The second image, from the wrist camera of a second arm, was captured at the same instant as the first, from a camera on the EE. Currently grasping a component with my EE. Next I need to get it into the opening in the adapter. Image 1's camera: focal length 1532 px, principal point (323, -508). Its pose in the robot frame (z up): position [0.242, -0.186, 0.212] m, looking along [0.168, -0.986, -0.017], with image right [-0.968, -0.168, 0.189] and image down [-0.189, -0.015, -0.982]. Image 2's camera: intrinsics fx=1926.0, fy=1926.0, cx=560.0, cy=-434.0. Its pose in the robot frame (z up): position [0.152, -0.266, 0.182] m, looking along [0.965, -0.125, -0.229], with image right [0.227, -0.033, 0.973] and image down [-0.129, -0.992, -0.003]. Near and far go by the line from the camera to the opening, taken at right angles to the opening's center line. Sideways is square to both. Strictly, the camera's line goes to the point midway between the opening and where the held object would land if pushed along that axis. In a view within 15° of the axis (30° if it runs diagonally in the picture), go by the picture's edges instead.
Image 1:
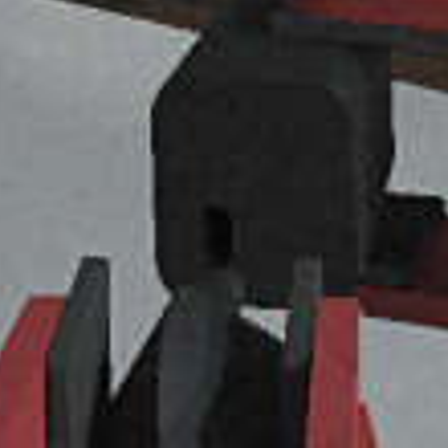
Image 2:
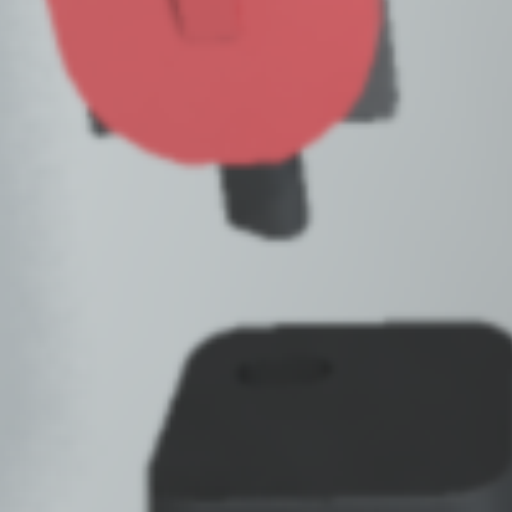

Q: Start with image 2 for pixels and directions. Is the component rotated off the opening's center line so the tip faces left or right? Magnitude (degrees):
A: right, 4 deg
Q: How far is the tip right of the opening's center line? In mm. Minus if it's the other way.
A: -0.5
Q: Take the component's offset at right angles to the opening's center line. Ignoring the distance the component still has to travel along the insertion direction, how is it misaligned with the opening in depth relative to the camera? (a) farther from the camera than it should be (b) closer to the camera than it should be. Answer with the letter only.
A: b
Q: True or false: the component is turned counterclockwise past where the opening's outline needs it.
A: False
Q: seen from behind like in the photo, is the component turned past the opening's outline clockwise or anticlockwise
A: clockwise
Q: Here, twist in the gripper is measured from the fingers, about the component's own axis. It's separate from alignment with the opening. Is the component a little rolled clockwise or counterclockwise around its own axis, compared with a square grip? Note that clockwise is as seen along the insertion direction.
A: clockwise
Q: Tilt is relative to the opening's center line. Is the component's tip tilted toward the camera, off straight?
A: No.
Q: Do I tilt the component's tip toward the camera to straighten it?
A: Yes.
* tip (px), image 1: (218, 298)
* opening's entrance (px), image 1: (215, 237)
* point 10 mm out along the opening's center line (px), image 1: (189, 286)
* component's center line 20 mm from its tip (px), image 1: (192, 439)
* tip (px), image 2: (268, 221)
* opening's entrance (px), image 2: (282, 370)
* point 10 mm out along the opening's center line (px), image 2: (276, 226)
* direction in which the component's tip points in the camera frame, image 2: [0.08, 0.96, 0.25]
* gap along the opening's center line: 11.9 mm
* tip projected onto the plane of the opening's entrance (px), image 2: (276, 397)
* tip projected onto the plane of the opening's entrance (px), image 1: (247, 238)
